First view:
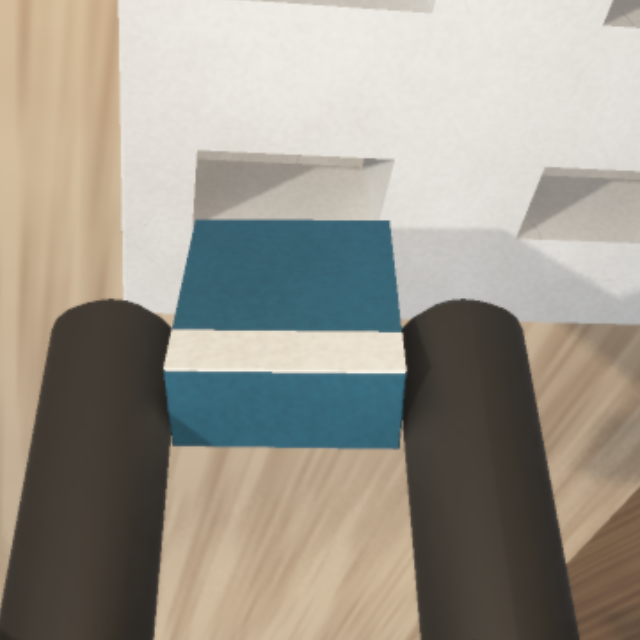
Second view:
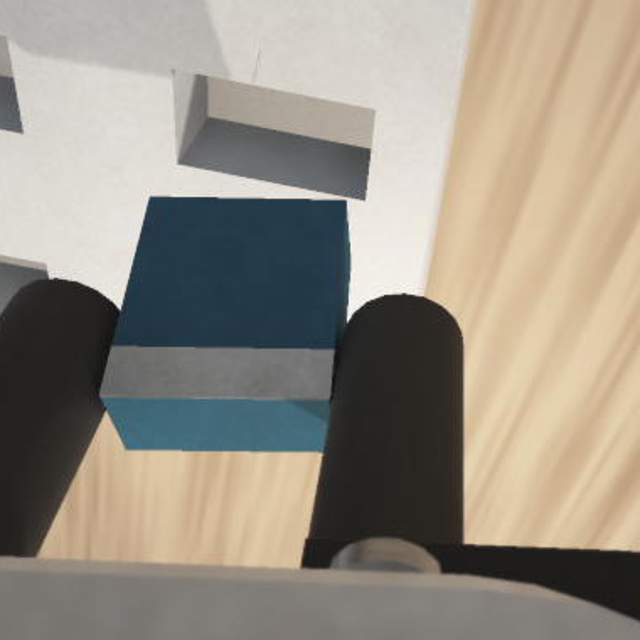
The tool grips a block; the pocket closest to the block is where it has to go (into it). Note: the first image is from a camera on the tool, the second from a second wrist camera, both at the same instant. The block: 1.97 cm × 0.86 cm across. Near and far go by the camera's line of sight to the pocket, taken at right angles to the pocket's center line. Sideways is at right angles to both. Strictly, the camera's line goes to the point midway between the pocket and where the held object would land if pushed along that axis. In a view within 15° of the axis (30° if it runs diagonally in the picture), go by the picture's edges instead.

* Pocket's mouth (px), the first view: (291, 194)
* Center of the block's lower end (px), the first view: (292, 255)
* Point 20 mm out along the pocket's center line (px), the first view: (307, 321)
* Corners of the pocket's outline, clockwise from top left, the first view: (197, 150), (394, 159), (375, 233), (192, 227)
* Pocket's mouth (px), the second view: (272, 137)
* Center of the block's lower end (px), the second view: (254, 228)
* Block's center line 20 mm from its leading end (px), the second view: (230, 381)
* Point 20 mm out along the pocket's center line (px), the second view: (224, 230)
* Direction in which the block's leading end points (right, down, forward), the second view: [0.00, -0.84, 0.55]
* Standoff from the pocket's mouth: 13.8 mm
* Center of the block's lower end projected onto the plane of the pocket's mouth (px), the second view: (284, 166)
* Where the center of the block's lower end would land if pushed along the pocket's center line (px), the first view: (282, 171)

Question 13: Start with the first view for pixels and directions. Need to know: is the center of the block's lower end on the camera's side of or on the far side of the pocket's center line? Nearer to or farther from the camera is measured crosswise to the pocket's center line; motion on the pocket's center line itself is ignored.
Camera's side

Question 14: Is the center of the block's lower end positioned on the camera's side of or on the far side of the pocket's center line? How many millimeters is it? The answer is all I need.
Camera's side, 3.5 mm

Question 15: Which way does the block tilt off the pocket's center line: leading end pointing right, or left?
Right

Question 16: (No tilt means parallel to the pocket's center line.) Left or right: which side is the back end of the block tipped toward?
Left

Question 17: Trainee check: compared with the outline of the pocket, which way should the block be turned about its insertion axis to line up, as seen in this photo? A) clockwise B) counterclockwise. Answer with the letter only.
A

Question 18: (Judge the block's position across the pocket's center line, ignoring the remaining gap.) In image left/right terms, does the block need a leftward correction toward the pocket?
No

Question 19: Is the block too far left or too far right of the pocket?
left

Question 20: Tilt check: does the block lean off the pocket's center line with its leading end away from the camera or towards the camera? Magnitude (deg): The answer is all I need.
Away, 13°

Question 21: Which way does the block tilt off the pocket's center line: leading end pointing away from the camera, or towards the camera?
Away

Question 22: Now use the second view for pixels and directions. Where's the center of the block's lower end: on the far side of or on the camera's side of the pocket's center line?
Far side

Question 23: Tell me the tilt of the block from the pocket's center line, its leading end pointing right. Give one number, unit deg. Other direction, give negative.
-11

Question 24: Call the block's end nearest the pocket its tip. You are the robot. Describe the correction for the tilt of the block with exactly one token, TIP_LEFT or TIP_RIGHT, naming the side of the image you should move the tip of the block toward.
TIP_RIGHT
